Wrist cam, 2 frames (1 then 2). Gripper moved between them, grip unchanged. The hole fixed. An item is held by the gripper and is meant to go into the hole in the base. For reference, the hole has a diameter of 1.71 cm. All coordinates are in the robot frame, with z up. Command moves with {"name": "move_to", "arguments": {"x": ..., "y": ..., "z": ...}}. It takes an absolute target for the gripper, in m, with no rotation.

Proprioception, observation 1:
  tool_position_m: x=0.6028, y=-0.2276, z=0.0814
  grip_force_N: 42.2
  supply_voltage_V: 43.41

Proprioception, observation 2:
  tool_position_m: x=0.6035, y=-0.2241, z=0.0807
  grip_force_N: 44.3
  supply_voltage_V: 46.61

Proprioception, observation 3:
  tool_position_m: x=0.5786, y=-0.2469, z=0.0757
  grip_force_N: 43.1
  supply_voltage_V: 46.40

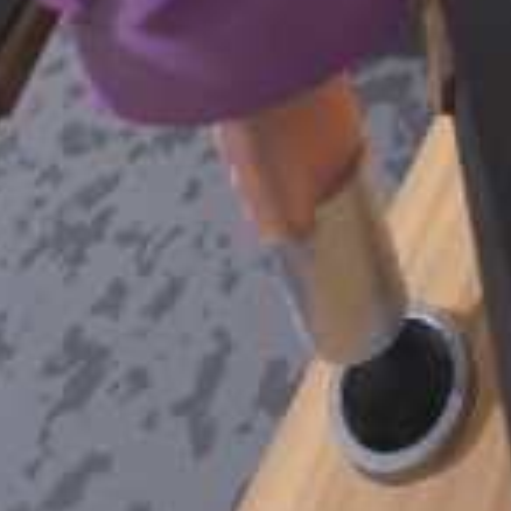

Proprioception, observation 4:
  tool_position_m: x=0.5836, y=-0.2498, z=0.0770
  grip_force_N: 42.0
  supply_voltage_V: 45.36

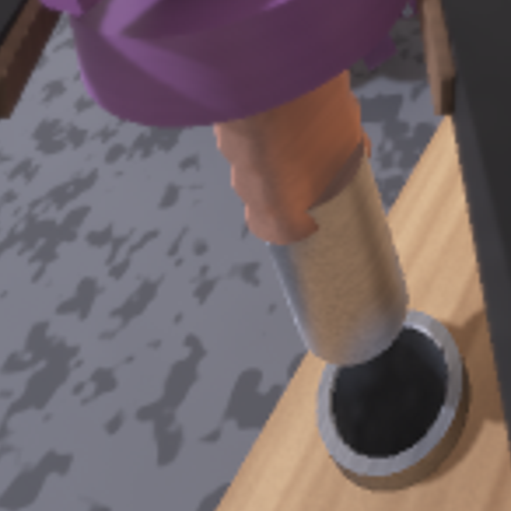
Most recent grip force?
42.0 N
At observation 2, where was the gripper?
x=0.6035, y=-0.2241, z=0.0807
